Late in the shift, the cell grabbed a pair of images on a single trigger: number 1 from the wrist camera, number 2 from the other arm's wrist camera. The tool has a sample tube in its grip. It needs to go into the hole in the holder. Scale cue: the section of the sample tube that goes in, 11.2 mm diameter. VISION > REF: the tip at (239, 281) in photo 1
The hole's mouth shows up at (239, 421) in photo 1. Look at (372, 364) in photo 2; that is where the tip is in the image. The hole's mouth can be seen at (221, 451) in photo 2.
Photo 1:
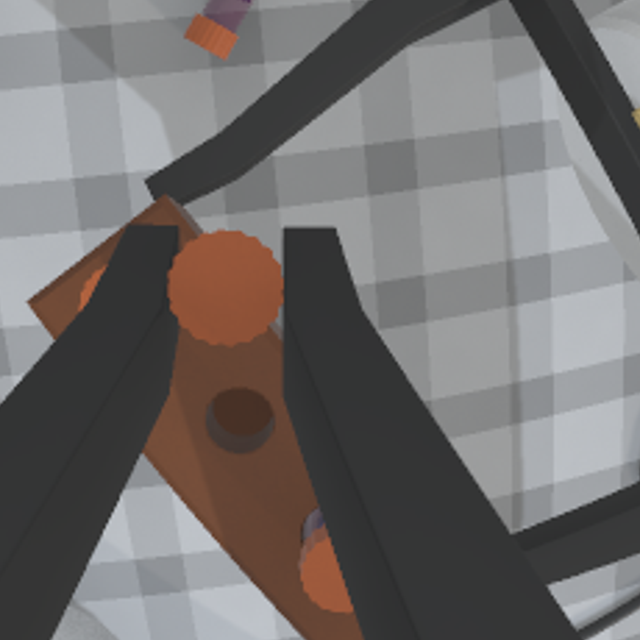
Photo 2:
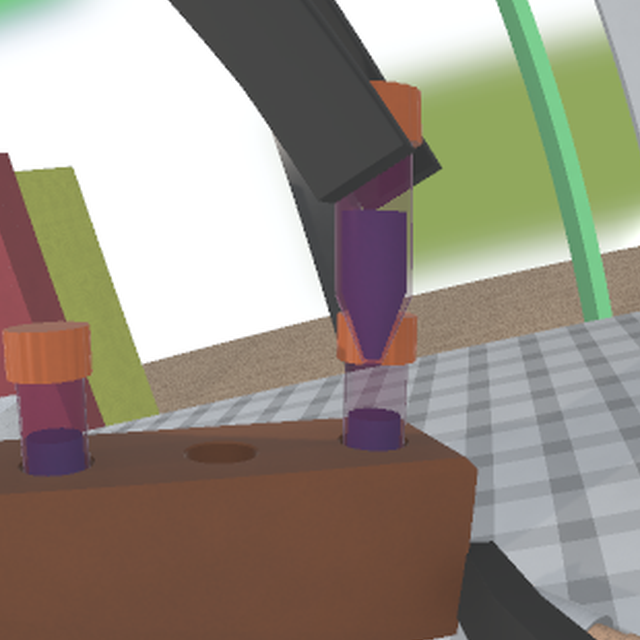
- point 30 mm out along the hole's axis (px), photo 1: (231, 454)
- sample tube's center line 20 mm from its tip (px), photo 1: (233, 284)
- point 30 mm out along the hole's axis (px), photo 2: (218, 272)
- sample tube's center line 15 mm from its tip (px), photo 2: (374, 262)
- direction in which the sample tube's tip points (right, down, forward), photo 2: [0.01, 0.96, 0.27]
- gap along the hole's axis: 17.0 mm
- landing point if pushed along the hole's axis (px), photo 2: (367, 473)
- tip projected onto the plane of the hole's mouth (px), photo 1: (243, 279)

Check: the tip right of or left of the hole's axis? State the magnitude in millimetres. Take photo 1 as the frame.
0.7 mm right

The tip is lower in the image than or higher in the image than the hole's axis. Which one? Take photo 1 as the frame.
higher

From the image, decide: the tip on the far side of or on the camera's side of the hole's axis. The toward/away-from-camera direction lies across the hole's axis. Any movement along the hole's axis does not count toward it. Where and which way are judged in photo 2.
camera's side

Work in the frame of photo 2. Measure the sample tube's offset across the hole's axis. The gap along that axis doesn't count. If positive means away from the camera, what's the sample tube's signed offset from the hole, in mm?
-10.3 mm
